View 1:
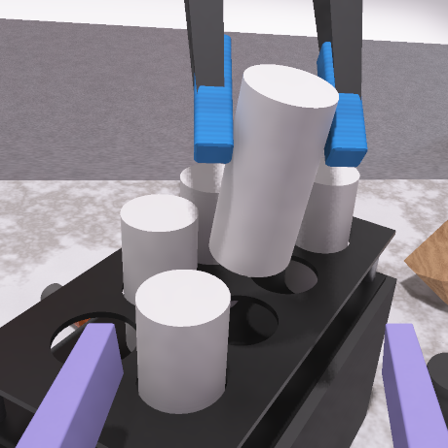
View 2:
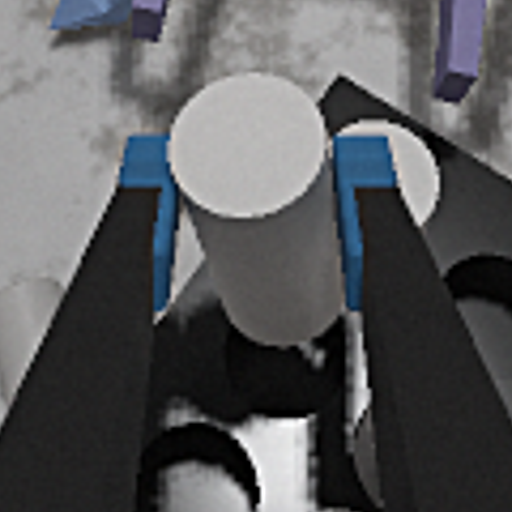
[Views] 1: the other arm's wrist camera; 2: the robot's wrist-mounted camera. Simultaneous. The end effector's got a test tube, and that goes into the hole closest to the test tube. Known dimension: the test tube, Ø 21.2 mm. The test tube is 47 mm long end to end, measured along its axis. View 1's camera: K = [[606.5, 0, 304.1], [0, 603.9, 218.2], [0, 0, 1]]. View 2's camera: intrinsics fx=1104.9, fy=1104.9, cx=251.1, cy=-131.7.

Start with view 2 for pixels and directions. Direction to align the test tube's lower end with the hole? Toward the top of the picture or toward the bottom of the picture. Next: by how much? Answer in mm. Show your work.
Tip at (284, 282), hole at (285, 353)
Gap along the axis ≈ 25.9 mm
Pushed straight in, it lands at (281, 326)
Its miss has a component of 27.0 px toward the top of the picture
Scale that way ≈ 5.8 px/mm
Offset = 27.0 / 5.8 = 4.7 mm
Answer: Down, 4.7 mm
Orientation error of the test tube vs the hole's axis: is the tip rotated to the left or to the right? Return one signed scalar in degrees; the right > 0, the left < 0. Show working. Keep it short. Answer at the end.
Tip at (284, 282)
30 mm back along its center line: (262, 199)
If it were straight, that would be at (287, 218)
The difference has a component of 25.4 px to the left
At about 6.96 px/mm, that's 25.4 / 6.96 = 3.6 mm
Its tail end leans asin(3.6 / 30) = 7° that way, so its tip points to the right
Answer: 7
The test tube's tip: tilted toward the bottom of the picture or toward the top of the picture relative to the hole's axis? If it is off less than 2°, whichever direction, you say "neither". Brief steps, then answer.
Tip at (284, 282)
30 mm back along its center line: (262, 199)
If it were straight, that would be at (287, 218)
The difference has a component of 19.6 px toward the top of the picture
At about 6.84 px/mm, that's 19.6 / 6.84 = 2.9 mm
Its tail end leans asin(2.9 / 30) = 6° that way, so its tip points toward the bottom of the picture
Answer: Down
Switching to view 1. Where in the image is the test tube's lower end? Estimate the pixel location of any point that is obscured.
(249, 252)
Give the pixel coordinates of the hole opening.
(239, 319)
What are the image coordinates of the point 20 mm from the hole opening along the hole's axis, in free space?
(244, 261)
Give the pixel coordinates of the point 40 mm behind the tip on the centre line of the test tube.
(284, 114)
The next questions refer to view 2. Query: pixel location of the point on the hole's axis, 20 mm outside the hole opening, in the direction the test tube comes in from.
(288, 322)
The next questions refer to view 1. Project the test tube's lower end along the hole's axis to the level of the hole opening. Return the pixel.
(243, 329)
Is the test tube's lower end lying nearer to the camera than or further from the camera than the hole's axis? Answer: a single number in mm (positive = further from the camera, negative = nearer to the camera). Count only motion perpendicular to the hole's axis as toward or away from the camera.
-4.5
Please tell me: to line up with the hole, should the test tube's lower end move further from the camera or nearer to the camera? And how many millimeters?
Further, 4.5 mm
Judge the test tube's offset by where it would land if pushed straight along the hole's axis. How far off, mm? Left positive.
-1.2 mm
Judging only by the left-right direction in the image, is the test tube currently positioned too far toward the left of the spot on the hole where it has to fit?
No
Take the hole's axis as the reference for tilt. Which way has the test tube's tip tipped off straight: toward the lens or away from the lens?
Away from the lens, by 5°.
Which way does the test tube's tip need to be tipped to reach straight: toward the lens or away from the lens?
Toward the lens, by 5°.
